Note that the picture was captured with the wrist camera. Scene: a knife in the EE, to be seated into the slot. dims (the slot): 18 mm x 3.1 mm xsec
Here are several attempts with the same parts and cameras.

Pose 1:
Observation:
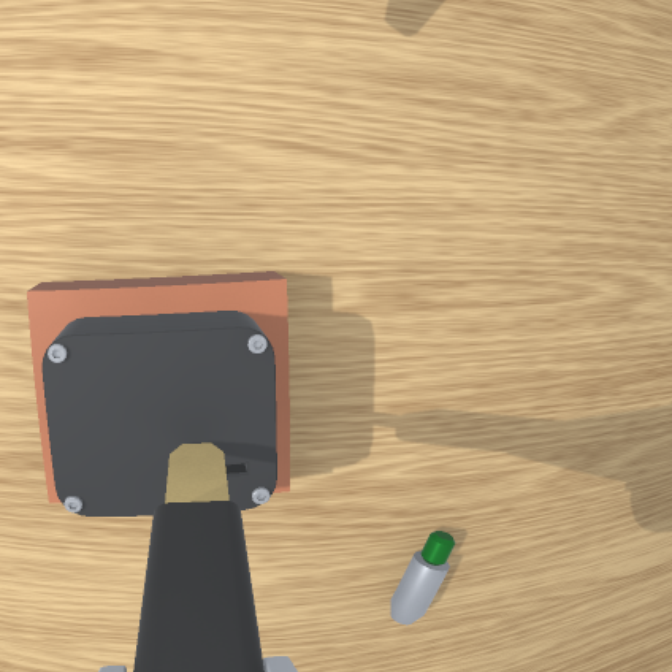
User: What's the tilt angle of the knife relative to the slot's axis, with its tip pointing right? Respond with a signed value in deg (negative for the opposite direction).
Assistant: +3

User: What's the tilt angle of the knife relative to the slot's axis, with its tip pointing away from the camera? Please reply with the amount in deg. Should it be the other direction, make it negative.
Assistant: -1

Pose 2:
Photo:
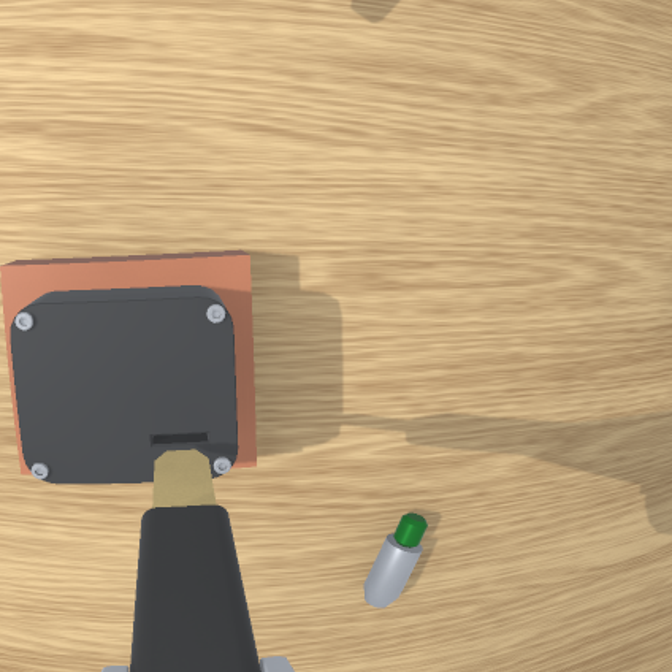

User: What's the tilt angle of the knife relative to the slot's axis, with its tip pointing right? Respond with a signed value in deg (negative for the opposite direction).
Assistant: 0

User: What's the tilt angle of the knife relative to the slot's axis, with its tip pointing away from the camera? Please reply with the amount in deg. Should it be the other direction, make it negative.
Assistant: 0

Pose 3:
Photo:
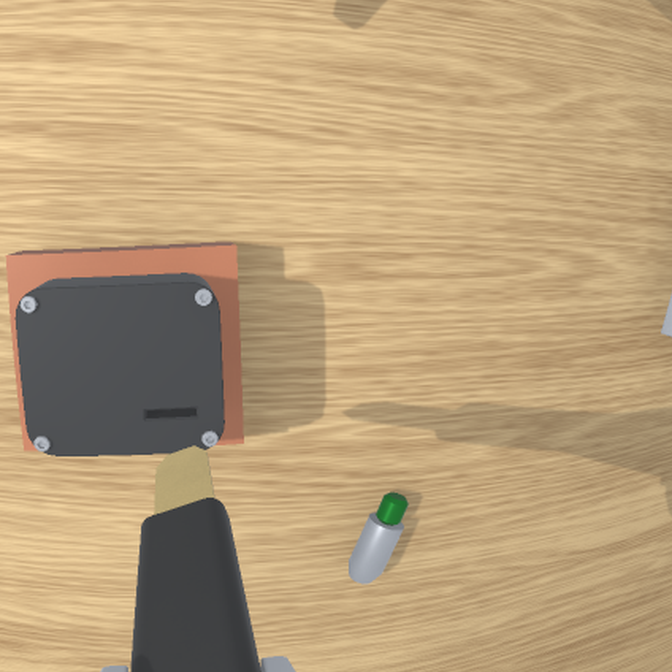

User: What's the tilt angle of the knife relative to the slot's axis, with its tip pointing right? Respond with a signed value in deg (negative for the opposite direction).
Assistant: 0

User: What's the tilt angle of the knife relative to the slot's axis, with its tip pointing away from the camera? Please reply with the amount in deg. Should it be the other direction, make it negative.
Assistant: 0

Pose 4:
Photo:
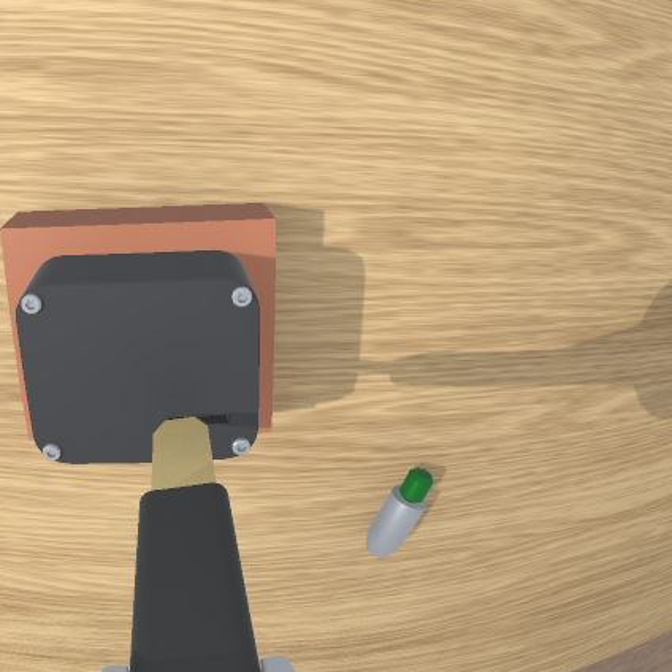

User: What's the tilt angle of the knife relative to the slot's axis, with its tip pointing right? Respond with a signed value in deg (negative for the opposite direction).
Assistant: 0

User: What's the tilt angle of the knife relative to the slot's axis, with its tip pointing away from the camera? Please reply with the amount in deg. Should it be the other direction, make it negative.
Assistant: +6

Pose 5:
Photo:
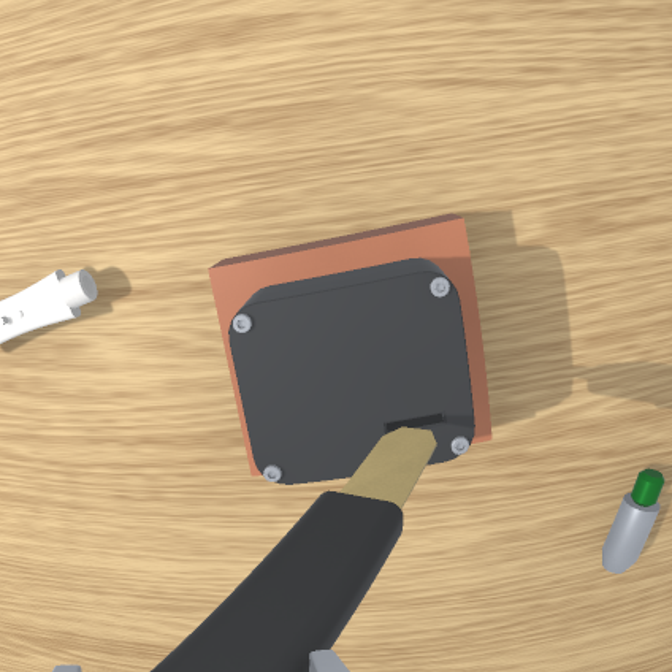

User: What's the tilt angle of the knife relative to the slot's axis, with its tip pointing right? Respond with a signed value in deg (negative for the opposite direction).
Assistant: +20

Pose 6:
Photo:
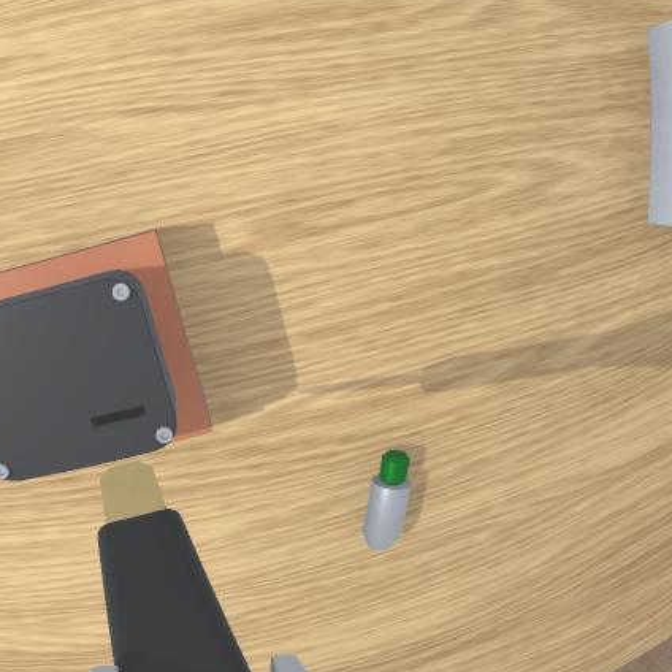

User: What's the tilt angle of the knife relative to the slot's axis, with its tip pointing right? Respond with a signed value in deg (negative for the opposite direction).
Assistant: -8

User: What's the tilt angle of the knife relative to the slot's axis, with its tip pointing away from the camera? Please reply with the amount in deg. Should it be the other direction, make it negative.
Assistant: +4

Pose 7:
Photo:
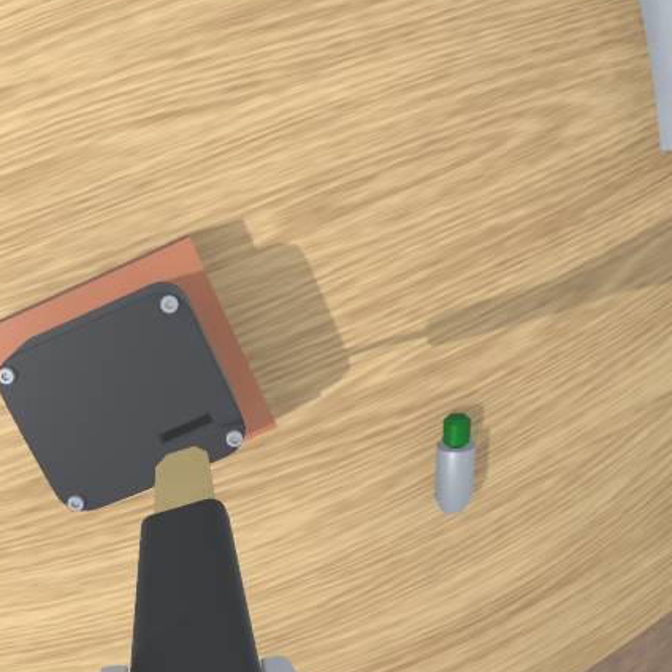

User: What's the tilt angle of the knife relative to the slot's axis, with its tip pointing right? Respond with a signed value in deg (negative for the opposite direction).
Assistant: 0

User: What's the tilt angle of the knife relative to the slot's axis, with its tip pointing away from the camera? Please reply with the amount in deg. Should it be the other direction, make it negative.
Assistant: 0

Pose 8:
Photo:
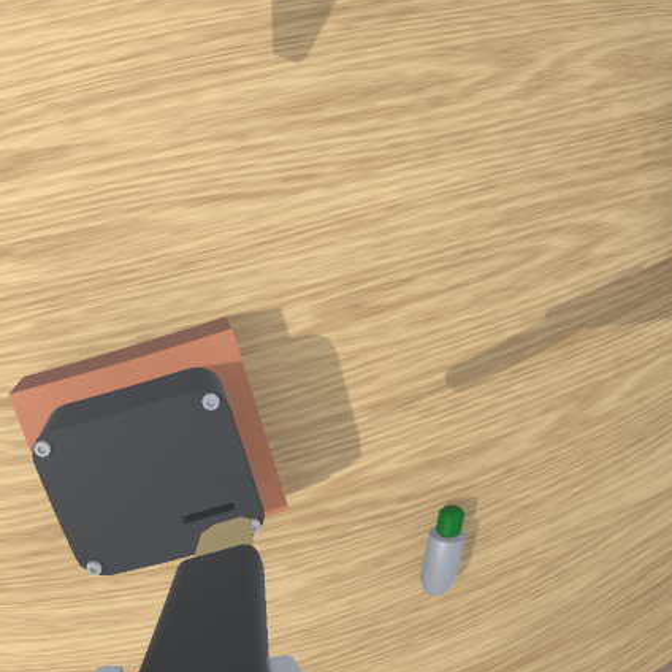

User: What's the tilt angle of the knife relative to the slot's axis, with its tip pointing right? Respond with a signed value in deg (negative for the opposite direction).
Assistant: +5

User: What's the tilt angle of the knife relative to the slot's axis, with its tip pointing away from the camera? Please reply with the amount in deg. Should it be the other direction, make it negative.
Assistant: +15
